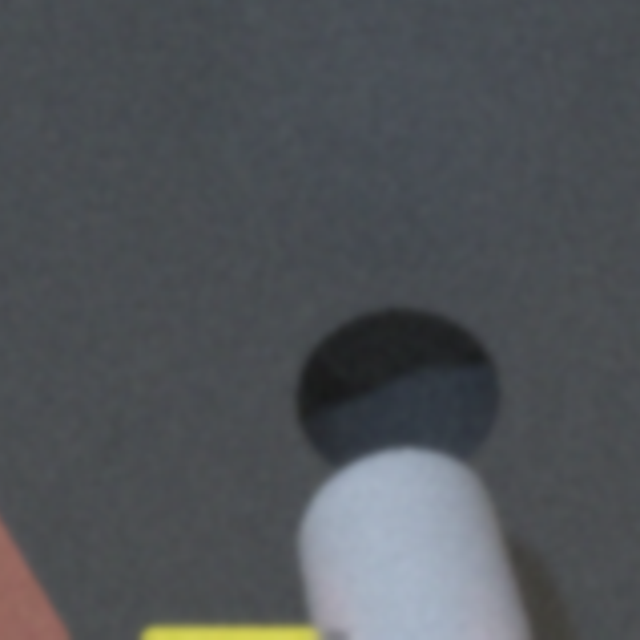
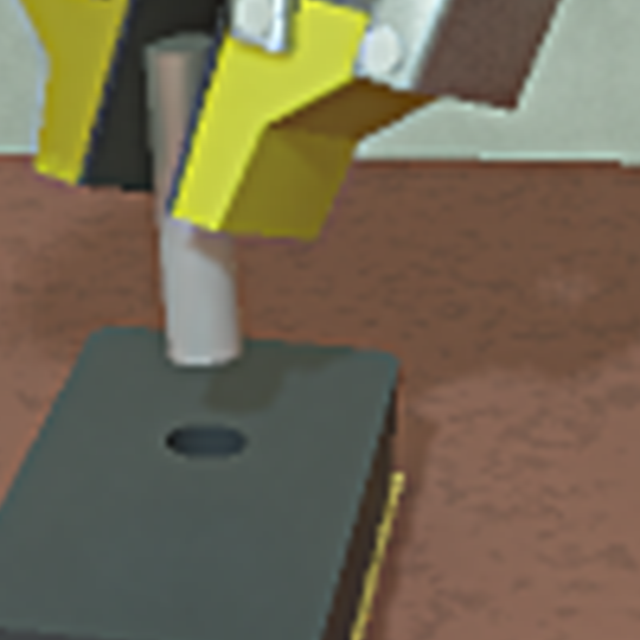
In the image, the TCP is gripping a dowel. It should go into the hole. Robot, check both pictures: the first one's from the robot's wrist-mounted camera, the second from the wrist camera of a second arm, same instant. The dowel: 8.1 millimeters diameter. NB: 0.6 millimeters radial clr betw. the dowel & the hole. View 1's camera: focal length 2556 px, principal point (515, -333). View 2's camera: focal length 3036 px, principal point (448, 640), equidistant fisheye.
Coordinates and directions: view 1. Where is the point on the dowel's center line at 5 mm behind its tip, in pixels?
(417, 615)
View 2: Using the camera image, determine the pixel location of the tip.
(205, 352)
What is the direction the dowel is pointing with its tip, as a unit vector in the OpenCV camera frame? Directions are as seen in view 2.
[0.05, 0.91, 0.42]
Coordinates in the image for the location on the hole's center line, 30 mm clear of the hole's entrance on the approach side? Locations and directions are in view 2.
(215, 193)
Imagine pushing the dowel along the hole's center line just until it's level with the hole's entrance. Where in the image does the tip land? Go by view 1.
(392, 373)
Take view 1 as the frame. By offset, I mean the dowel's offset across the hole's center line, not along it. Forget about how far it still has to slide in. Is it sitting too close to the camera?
Yes
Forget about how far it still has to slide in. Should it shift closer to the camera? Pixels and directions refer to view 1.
No
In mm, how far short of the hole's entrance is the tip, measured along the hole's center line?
12 mm
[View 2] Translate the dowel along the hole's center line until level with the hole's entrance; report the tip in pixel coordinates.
(202, 445)
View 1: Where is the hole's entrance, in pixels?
(398, 397)
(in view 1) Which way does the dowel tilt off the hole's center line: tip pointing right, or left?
Left
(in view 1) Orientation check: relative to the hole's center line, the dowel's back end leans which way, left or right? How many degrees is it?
Right, 7°
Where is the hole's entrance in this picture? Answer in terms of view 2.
(206, 441)
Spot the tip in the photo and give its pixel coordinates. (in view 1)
(397, 535)
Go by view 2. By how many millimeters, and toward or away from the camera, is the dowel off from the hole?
1 mm toward the camera.
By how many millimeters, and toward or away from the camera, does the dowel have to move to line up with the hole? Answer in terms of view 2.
1 mm away from the camera.
